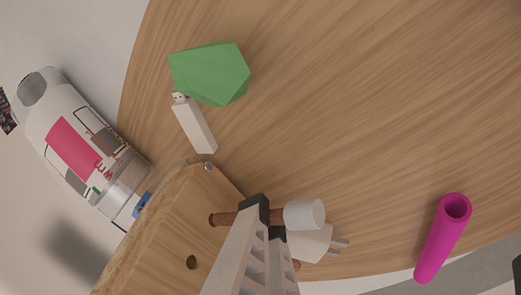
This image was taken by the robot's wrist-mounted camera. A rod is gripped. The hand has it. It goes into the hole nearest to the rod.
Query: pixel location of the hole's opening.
[214, 220]

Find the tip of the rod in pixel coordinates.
[216, 219]

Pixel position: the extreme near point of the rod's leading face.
[212, 219]

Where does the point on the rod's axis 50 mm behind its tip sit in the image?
[292, 215]

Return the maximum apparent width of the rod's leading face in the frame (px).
11 px

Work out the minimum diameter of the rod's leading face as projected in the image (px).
8 px

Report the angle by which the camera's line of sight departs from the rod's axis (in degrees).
40°

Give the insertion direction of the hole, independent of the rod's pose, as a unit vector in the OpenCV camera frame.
[-0.78, 0.23, 0.58]

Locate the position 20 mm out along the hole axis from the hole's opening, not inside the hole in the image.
[237, 219]

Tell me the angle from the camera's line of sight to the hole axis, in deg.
40°

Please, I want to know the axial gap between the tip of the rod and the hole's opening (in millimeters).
6.7 mm

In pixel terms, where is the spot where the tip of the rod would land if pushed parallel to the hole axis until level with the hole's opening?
[209, 219]

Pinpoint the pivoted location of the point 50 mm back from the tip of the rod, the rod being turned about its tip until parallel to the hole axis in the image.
[292, 215]

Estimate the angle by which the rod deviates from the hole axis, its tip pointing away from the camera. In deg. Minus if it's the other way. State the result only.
0

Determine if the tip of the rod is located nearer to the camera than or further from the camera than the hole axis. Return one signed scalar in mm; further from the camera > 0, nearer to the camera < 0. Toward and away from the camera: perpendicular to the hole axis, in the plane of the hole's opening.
-3.7
